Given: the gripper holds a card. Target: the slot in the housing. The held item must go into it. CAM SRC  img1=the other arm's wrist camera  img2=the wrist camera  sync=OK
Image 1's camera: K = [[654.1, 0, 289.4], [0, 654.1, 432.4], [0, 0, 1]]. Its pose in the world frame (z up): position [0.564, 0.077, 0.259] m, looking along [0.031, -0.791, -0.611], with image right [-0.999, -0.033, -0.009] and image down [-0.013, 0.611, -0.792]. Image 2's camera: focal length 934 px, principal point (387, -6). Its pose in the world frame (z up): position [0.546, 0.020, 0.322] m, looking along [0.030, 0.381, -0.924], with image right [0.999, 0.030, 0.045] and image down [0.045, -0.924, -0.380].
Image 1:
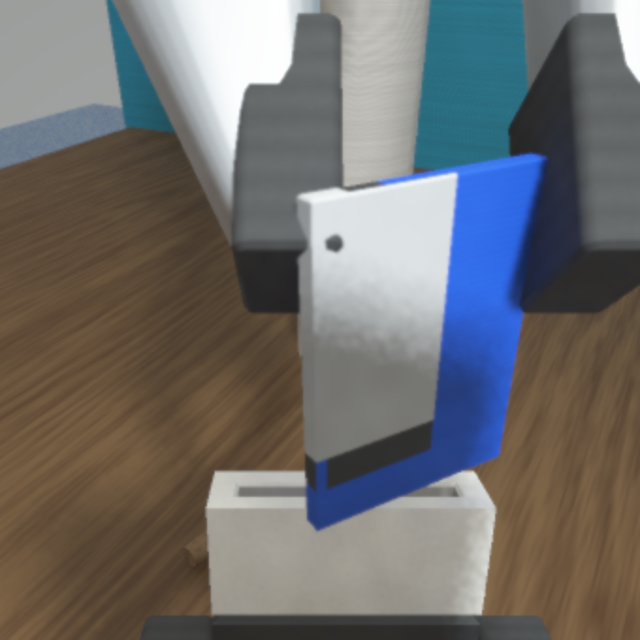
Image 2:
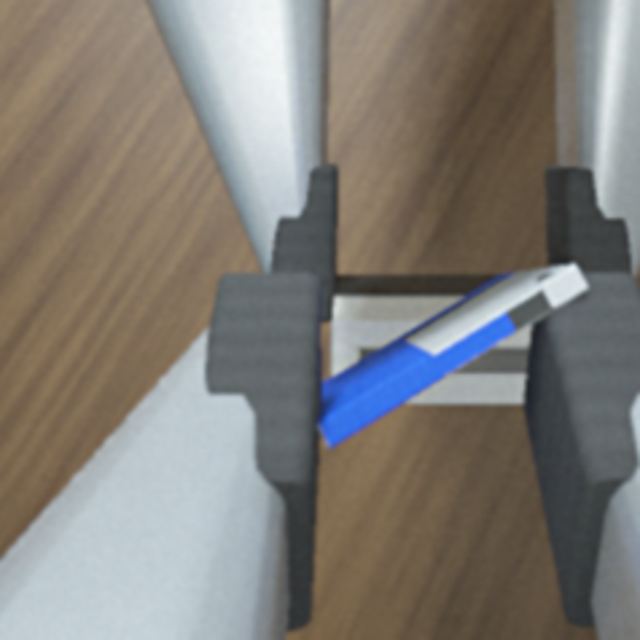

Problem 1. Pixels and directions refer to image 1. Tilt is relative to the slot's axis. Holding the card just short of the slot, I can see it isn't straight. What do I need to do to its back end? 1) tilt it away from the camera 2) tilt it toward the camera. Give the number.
1

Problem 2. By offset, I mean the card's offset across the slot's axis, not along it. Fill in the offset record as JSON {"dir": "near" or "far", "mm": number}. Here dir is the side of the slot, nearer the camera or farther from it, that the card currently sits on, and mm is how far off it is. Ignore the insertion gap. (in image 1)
{"dir": "near", "mm": 2.1}

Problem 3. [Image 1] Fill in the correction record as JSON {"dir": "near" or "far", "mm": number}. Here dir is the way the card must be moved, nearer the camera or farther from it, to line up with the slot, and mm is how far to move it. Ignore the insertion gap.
{"dir": "far", "mm": 2.1}

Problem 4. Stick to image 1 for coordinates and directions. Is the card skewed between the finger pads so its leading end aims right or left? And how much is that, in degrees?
2 deg right

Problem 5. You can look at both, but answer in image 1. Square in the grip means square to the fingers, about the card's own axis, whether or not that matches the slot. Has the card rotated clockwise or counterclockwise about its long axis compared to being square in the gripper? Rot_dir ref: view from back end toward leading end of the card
counterclockwise

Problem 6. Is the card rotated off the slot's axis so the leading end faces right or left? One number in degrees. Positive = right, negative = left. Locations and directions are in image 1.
+1

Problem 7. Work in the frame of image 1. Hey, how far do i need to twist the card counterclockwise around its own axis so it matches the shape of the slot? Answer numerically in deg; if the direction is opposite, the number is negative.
-29

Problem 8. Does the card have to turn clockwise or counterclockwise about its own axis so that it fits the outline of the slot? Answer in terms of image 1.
clockwise
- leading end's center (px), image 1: (407, 487)
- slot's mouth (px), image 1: (347, 489)
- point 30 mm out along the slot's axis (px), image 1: (358, 208)
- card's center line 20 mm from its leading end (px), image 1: (421, 313)
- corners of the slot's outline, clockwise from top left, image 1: (239, 483), (454, 483), (460, 494), (237, 494)
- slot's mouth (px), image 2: (468, 361)
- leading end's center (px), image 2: (415, 337)
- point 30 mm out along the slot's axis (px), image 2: (514, 459)
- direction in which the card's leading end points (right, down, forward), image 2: [-0.07, 0.31, 0.95]
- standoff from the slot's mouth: 1.7 mm
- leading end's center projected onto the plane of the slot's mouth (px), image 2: (414, 334)
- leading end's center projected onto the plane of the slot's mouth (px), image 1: (406, 501)

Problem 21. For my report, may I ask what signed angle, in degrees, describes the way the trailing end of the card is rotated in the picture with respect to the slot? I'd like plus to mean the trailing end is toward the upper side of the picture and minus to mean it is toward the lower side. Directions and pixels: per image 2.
+11°
